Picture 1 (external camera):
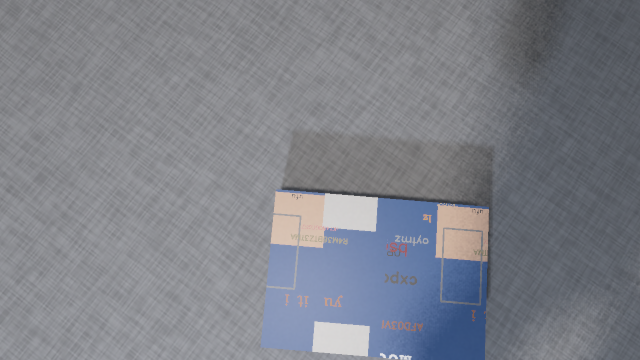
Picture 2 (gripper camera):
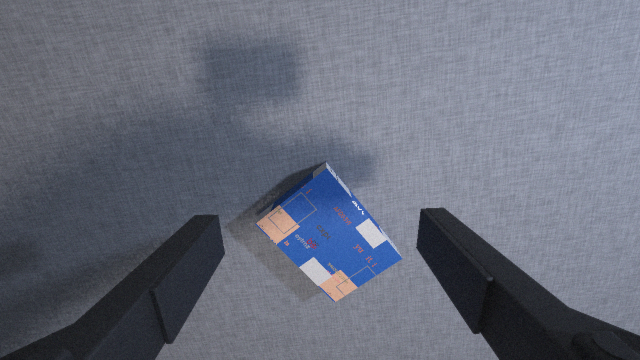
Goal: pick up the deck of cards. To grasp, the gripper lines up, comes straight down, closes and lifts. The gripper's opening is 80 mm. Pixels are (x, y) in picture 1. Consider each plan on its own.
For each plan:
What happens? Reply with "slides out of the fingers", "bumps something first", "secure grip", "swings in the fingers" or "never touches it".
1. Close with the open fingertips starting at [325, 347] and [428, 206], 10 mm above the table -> bumps something first
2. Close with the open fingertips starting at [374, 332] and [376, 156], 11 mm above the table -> bumps something first
